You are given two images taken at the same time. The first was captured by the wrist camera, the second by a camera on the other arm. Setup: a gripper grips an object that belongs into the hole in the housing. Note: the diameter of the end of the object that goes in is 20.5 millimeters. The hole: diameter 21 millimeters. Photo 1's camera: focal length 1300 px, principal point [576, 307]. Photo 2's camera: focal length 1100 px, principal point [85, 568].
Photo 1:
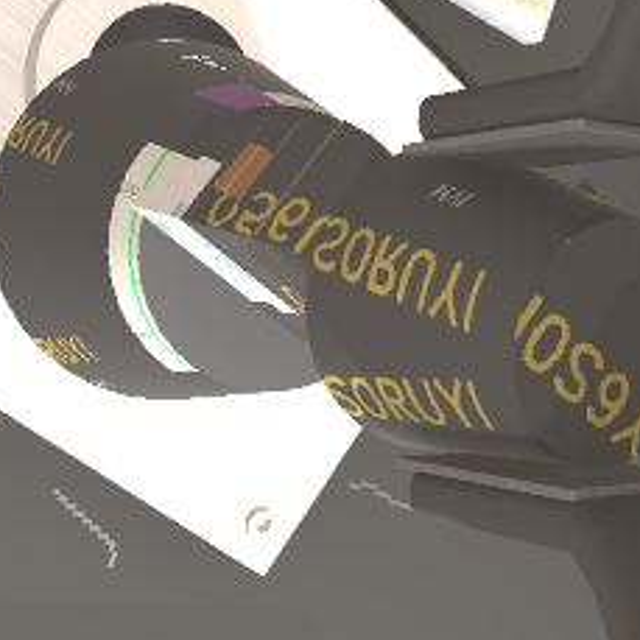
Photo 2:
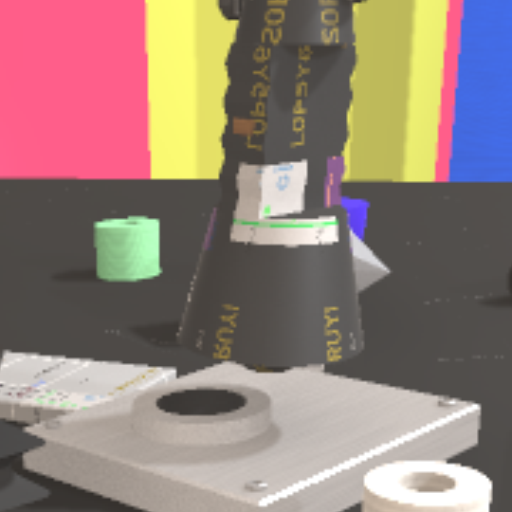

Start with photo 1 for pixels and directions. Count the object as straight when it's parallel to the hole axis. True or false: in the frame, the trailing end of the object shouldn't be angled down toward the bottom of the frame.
True
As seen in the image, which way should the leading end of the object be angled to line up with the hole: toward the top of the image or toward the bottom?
bottom
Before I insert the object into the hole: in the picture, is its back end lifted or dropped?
Dropped
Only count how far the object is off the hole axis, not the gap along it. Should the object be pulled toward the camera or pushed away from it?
pushed
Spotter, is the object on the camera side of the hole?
Yes
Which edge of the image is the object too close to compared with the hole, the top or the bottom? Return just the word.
bottom
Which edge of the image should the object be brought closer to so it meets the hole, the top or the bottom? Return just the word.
top
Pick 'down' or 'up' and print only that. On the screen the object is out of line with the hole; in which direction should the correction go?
up
